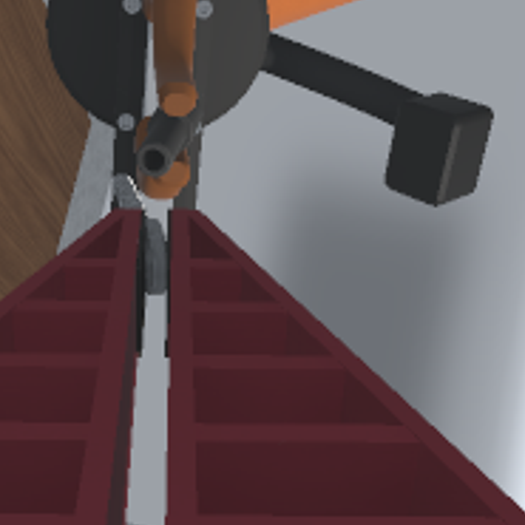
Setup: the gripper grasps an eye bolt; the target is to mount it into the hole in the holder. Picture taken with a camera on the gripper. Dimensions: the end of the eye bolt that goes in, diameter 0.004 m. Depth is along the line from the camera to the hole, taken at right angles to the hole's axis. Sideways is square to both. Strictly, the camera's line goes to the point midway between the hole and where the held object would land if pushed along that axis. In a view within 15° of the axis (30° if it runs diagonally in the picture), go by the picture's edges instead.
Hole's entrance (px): (153, 160)
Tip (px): (121, 182)
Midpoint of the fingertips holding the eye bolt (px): (156, 250)
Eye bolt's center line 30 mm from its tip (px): (151, 253)
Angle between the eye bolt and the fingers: 13°
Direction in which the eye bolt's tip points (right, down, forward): [-0.22, -0.44, 0.87]
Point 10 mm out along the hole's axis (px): (144, 177)
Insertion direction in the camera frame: [0.15, -0.41, 0.90]
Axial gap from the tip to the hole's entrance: 16.8 mm
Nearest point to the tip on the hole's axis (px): (137, 189)
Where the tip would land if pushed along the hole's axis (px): (139, 154)
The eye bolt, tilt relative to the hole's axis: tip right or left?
Left
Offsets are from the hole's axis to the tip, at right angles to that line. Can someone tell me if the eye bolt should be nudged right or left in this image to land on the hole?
It should be nudged right.
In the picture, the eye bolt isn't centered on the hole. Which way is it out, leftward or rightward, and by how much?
Leftward, 3.2 mm
